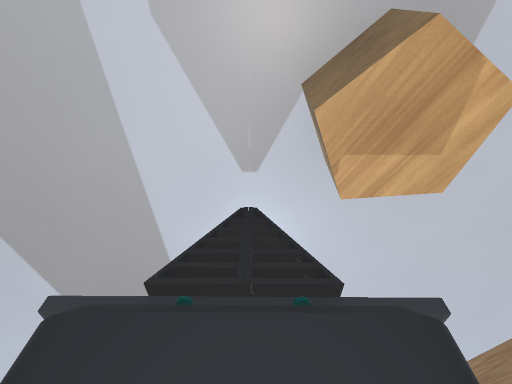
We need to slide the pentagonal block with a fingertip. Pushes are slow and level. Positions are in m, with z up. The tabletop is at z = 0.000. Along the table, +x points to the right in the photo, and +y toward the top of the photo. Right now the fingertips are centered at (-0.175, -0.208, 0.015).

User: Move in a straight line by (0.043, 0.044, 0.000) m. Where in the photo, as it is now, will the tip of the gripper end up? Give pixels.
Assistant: (358, 130)

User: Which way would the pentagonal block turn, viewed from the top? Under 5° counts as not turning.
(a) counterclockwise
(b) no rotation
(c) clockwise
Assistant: b
